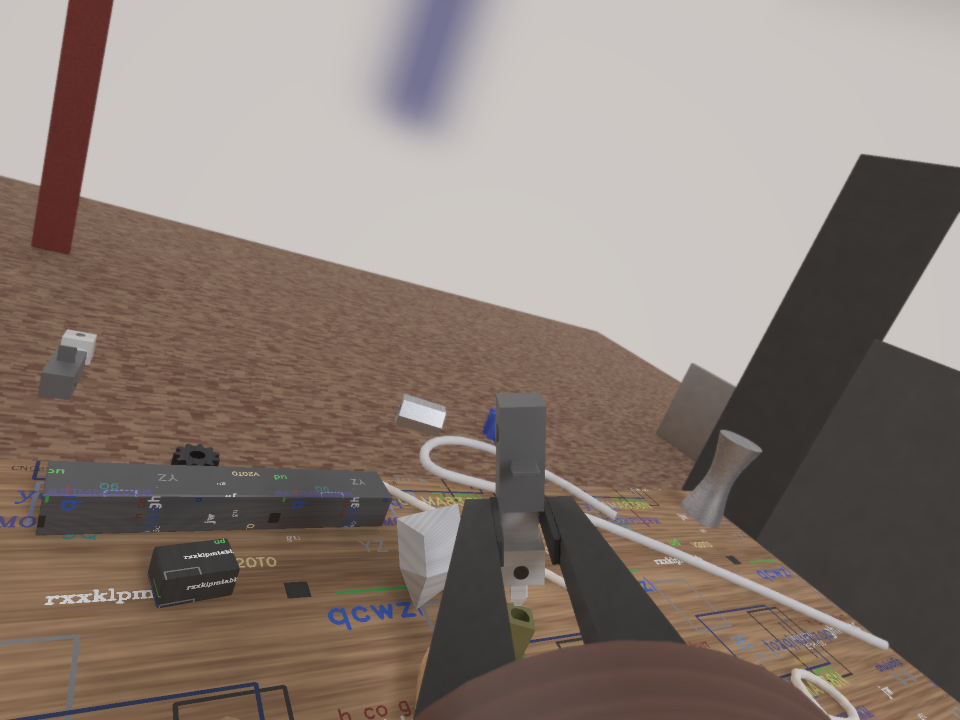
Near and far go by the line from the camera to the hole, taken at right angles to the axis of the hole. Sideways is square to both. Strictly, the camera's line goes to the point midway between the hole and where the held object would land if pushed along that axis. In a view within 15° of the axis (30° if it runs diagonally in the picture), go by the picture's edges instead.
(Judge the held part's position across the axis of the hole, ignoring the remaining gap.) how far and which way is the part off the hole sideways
2 mm left

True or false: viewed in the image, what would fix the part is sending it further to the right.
True

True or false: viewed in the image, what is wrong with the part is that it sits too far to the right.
False

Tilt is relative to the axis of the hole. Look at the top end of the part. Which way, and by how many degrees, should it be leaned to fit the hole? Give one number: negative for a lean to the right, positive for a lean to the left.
-20°

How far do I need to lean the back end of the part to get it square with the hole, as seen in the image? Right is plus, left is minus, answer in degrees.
20°

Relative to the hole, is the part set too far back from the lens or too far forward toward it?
Too far forward toward the lens, 5 mm.

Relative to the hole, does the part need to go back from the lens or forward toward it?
Back from the lens, 5 mm.
